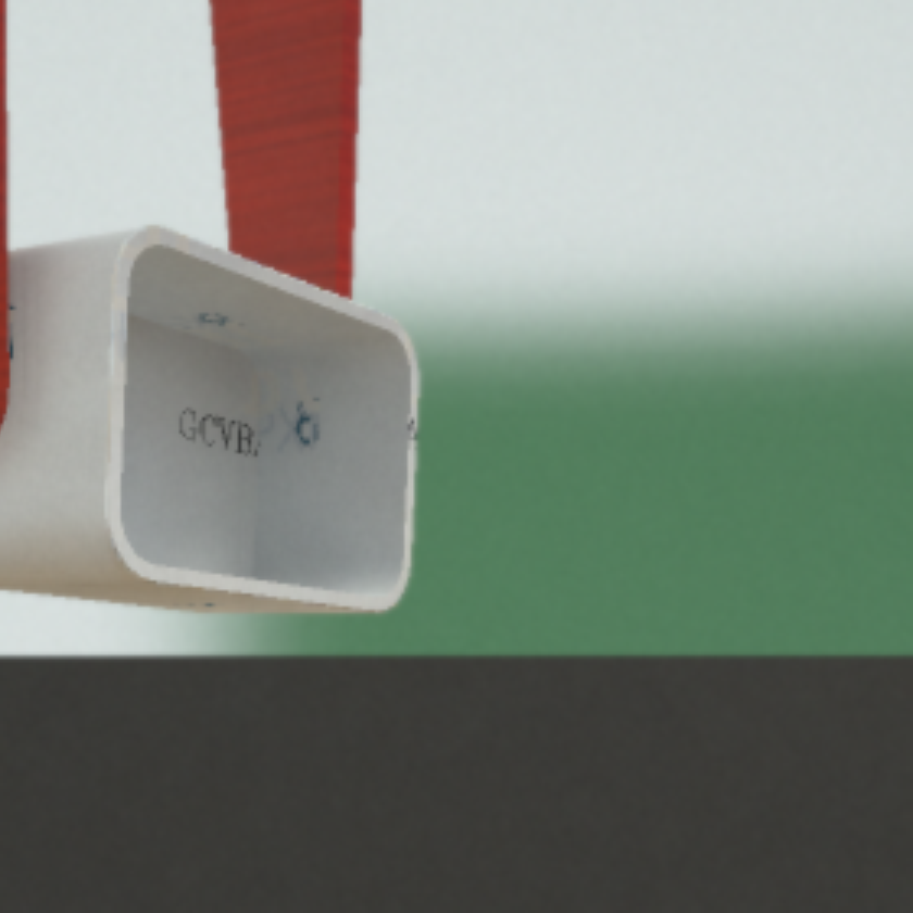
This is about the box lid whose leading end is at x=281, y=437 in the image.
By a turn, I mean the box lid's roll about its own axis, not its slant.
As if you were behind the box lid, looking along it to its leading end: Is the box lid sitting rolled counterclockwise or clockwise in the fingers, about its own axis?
Counterclockwise

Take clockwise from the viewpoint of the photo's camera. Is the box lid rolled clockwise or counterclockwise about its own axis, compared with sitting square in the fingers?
Clockwise

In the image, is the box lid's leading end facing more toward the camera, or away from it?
Toward
